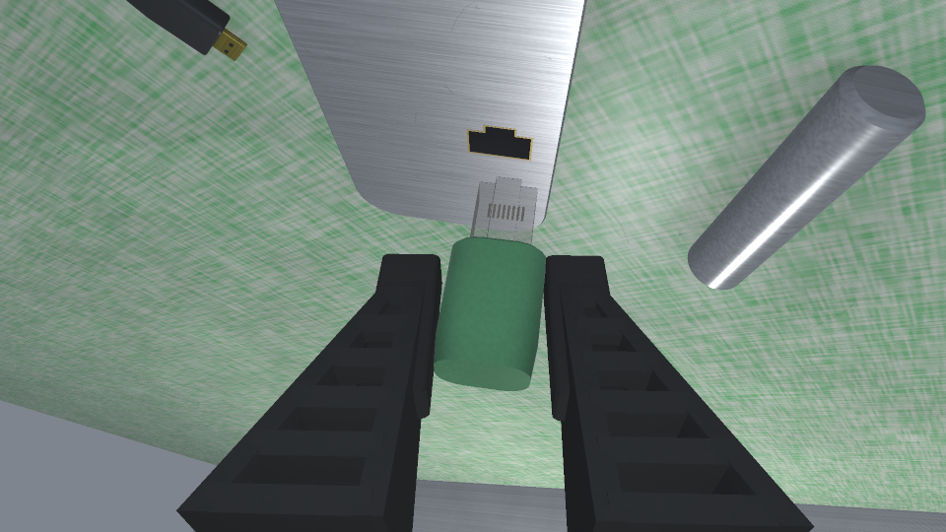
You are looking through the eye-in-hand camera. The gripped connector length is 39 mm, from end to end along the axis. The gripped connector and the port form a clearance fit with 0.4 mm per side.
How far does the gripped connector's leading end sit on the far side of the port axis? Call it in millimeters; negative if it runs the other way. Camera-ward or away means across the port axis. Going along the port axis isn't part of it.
5

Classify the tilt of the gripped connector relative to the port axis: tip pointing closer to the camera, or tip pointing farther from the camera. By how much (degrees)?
7° farther

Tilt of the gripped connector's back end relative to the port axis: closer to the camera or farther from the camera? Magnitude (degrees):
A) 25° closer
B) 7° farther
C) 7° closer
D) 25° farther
C

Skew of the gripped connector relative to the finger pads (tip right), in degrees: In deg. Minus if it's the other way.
7

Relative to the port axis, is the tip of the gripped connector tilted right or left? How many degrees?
1° left
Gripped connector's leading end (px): (508, 193)
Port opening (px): (499, 145)
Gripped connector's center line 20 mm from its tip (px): (495, 280)
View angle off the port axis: 57°
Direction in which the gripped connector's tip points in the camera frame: [0.15, -0.87, 0.48]
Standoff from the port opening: 8 mm
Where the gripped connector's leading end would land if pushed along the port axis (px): (513, 161)
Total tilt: 7°
